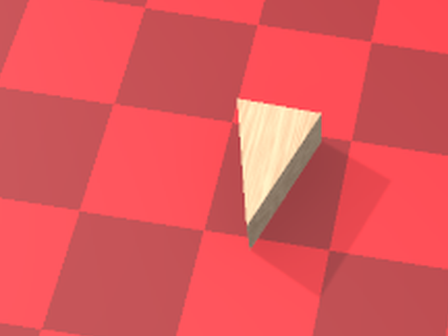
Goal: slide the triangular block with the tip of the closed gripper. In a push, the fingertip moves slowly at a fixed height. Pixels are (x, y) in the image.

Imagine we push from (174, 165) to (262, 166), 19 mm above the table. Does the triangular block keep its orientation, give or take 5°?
No.
